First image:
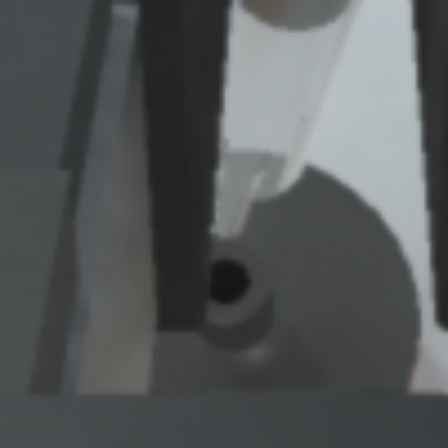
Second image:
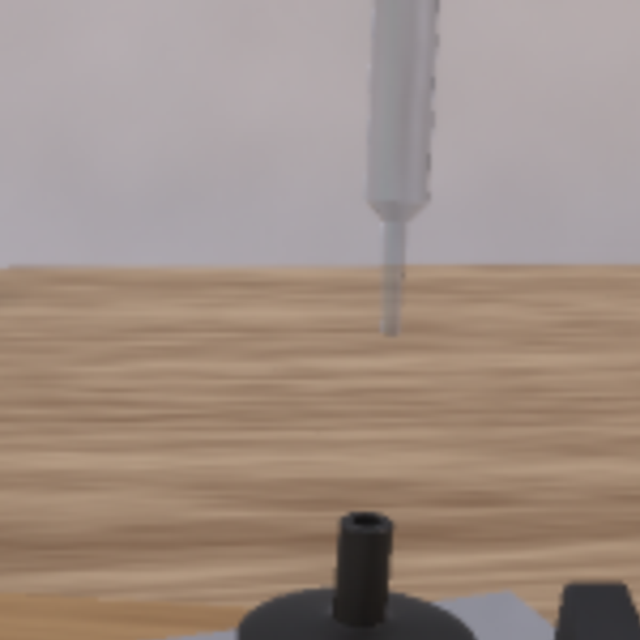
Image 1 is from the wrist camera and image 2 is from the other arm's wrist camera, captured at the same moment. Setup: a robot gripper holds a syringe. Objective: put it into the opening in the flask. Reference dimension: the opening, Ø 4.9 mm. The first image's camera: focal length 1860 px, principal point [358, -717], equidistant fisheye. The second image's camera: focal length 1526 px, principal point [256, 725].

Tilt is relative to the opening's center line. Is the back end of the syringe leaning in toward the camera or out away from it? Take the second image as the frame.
away

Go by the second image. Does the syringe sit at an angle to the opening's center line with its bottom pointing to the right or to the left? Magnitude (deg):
Right, 2°

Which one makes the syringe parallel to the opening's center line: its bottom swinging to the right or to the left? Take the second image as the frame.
Left

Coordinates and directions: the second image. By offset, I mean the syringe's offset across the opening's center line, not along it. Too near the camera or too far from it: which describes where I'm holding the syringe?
Too far from it.

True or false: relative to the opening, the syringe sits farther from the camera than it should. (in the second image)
True
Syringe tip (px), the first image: [225, 220]
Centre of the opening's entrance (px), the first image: [225, 281]
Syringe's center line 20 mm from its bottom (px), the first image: [248, 137]
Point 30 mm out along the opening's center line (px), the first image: [209, 209]
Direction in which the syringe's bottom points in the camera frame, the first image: [-0.14, 0.73, 0.67]
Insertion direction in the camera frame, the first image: [-0.02, 0.68, 0.74]
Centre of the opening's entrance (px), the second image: [366, 520]
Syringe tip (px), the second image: [390, 332]
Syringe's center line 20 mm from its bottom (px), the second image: [397, 191]
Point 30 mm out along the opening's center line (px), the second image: [381, 333]
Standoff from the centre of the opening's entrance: 29.9 mm
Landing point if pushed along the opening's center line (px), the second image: [375, 519]
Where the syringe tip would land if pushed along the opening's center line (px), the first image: [239, 290]

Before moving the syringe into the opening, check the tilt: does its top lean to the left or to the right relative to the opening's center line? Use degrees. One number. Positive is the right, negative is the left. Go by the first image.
7
